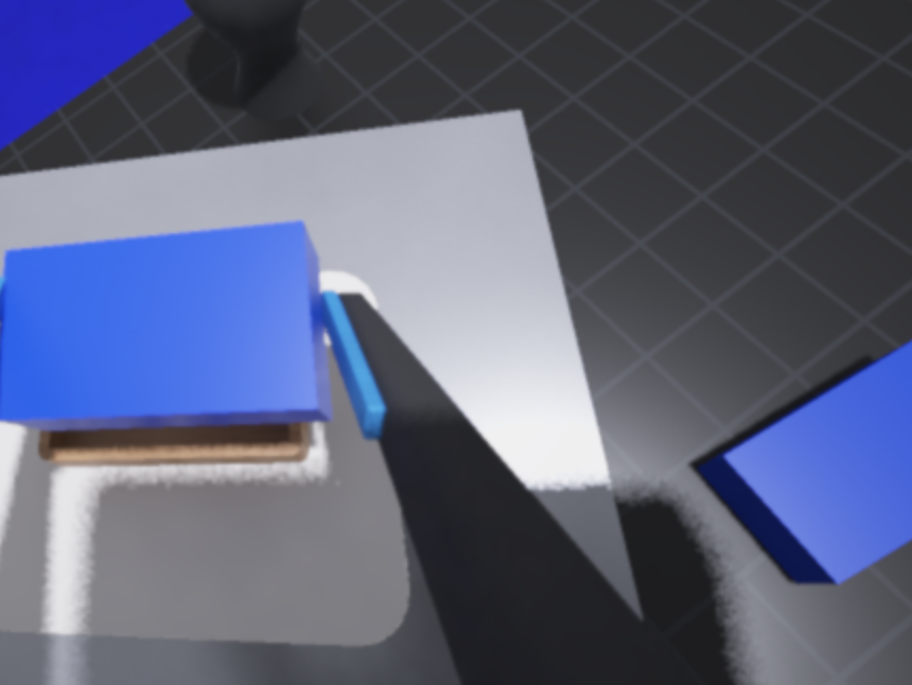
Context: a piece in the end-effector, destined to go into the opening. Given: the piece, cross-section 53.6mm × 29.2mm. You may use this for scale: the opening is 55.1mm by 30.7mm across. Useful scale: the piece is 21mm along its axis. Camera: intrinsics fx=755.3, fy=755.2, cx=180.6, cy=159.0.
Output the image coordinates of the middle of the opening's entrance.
(166,374)
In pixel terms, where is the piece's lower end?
(181,344)
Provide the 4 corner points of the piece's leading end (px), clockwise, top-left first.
(55,279), (318,256), (332,421), (46,430)
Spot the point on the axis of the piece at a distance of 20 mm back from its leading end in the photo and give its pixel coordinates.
(147,322)
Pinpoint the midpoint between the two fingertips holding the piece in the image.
(164,295)
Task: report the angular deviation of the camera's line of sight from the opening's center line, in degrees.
22 degrees
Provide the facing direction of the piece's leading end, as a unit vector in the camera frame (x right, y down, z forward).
[0.28, 0.39, 0.88]
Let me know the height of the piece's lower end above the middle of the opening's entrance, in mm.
30.9 mm
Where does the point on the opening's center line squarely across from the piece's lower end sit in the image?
(118,336)
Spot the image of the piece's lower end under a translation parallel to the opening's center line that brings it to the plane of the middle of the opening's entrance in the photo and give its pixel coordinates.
(220,382)
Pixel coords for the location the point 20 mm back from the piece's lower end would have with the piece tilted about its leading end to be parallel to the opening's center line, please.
(148,311)
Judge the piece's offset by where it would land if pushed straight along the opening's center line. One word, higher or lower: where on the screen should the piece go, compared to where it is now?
higher
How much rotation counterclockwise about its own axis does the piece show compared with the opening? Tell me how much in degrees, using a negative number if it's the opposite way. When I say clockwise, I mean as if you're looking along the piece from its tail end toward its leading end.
0
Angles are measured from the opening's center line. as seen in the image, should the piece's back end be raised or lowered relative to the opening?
it should be raised.
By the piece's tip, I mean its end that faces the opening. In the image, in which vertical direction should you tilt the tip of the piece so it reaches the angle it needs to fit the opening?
Down
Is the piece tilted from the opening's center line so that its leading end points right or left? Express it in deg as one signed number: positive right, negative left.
0
